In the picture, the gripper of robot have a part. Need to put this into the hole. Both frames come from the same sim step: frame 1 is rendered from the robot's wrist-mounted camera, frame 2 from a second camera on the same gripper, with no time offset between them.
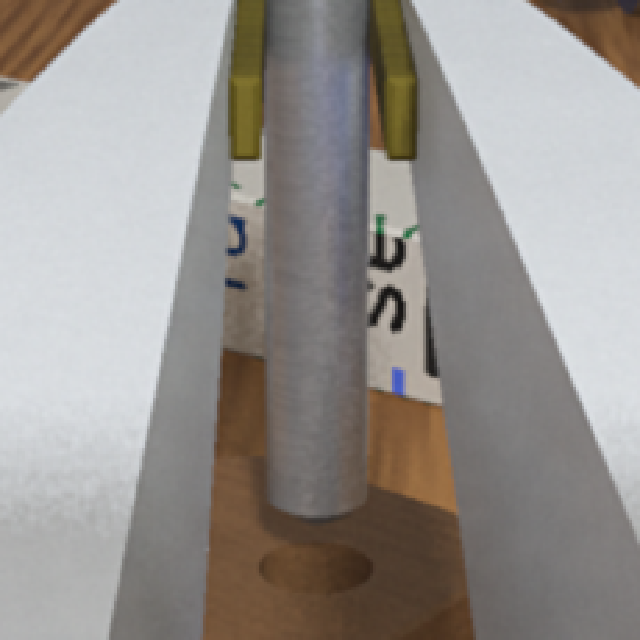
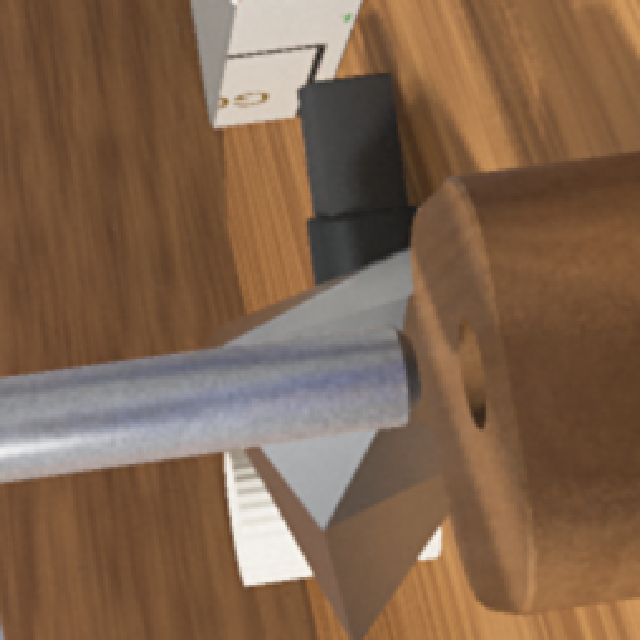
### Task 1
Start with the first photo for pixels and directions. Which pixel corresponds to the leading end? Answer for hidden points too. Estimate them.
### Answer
[316, 508]
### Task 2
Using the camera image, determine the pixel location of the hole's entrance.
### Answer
[315, 567]
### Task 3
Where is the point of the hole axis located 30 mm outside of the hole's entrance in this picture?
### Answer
[316, 151]
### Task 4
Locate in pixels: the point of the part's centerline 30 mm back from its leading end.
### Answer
[317, 90]
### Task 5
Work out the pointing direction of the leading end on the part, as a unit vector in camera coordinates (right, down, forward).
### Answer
[0.00, 0.98, 0.19]
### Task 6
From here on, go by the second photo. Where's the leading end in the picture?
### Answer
[413, 372]
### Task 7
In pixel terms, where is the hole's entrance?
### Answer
[471, 373]
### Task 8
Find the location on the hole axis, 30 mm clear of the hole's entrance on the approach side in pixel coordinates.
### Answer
[44, 433]
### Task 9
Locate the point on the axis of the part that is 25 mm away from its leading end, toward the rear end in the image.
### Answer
[57, 422]
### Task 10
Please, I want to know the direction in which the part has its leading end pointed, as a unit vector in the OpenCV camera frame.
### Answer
[0.99, -0.13, 0.07]
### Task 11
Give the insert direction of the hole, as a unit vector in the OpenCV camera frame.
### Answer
[0.99, -0.13, 0.07]
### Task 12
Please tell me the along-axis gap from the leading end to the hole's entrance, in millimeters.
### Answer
4 mm
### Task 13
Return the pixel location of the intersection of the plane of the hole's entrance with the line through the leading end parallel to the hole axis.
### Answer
[469, 364]
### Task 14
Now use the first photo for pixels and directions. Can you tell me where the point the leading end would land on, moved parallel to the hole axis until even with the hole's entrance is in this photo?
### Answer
[316, 562]
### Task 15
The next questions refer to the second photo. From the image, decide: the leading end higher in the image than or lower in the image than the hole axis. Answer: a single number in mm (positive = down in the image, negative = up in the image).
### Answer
-1
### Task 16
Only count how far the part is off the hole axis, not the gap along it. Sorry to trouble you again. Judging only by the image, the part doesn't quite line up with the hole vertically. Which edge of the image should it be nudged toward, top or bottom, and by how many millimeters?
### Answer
Bottom, 1 mm
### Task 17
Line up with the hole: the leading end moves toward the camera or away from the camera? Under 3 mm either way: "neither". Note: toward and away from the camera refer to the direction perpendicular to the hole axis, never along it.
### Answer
neither
